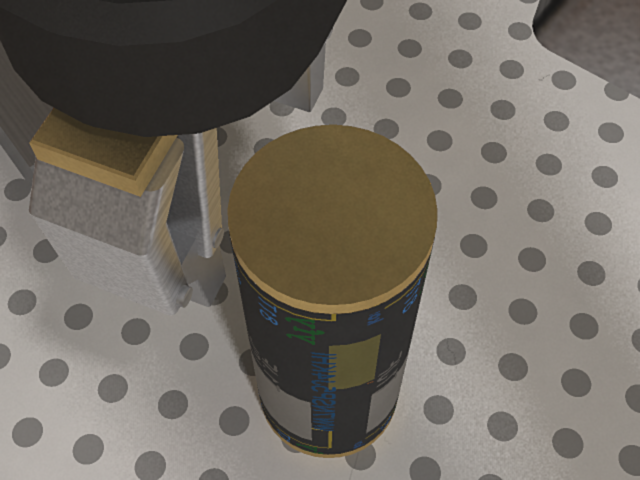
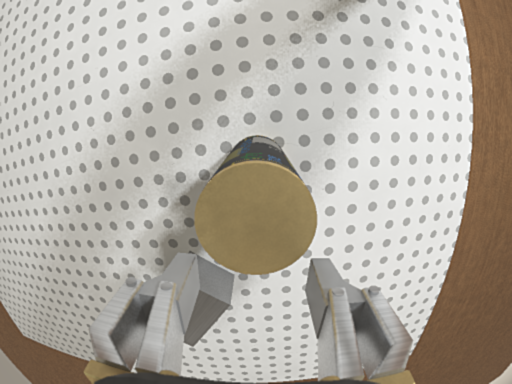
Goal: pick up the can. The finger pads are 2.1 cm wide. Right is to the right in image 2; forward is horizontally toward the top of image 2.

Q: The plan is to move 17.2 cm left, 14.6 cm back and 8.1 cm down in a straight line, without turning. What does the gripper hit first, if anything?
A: Nothing
